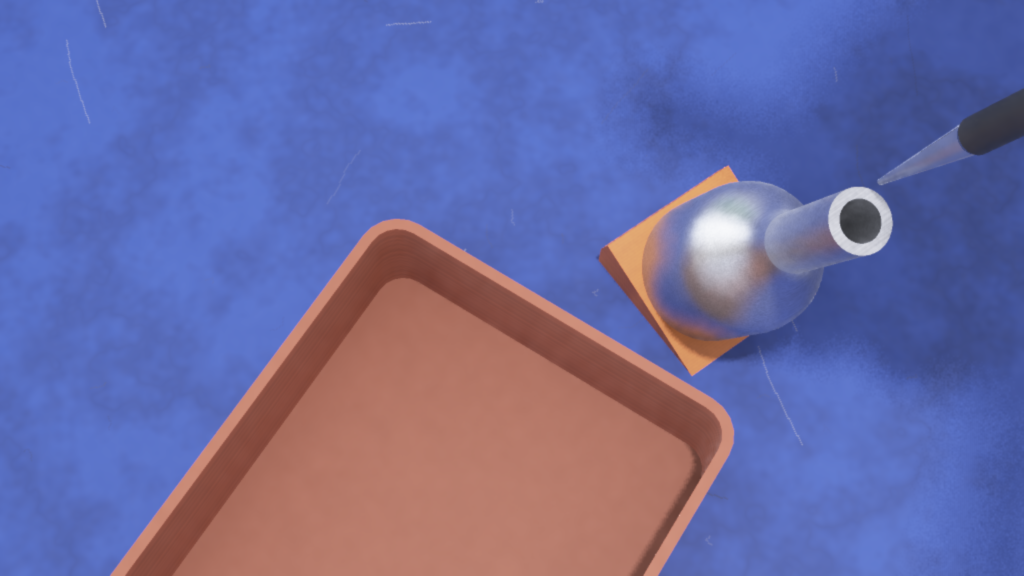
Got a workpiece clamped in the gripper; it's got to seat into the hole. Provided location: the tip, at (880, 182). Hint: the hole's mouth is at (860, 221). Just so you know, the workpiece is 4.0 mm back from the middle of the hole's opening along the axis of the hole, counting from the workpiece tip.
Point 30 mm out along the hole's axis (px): (943, 194)
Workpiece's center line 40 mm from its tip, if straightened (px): (1000, 137)
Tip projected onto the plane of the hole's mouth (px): (870, 185)

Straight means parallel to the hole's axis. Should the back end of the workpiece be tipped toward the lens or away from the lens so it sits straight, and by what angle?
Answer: Toward the lens, 5°

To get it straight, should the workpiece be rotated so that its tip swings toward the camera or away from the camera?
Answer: Away from the camera

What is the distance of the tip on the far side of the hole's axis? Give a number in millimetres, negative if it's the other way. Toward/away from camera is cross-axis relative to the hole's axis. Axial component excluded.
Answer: 4.3
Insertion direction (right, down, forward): [-0.22, 0.10, 0.97]
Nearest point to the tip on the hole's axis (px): (870, 217)
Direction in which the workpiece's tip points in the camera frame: [-0.27, 0.18, 0.94]
